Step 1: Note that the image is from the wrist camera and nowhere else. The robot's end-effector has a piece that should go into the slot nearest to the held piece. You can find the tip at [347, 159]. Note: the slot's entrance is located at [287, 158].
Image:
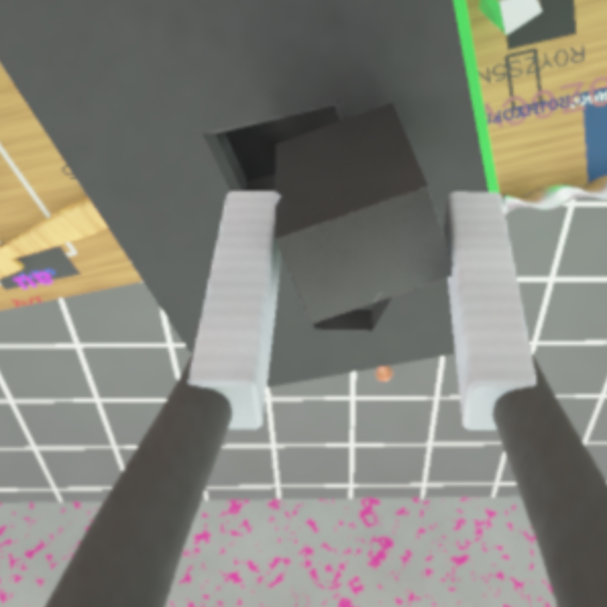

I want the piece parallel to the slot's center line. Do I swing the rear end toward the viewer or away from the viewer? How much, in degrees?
16° away

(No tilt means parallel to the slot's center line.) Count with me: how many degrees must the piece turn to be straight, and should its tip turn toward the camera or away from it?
16 degrees, toward the camera.

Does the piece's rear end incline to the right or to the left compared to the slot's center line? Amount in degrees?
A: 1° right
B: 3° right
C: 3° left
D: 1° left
B

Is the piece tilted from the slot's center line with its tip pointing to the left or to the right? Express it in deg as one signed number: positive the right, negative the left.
-3

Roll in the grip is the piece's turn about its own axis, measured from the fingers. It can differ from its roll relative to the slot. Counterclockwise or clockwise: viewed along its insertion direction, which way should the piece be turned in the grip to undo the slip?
It should be turned clockwise in the grip.

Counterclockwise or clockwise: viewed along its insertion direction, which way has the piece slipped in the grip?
It has slipped counterclockwise in the grip.

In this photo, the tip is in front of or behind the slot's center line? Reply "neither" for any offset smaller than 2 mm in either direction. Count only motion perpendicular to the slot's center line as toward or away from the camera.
In front

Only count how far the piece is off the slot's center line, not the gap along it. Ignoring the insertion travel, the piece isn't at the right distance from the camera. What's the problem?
It's too close to the camera.

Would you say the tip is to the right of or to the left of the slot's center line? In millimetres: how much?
10.6 mm right

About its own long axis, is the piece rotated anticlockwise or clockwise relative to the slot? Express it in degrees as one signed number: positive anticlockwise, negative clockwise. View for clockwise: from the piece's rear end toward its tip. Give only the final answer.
3

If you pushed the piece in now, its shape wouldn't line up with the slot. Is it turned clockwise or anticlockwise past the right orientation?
It's turned anticlockwise past it.
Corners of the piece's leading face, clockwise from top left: [276, 144], [392, 102], [416, 174], [305, 213]
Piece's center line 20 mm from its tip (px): [357, 207]
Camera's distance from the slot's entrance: 14.1 cm
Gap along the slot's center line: 4.6 mm
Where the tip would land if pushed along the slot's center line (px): [347, 144]
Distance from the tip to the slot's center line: 11.2 mm
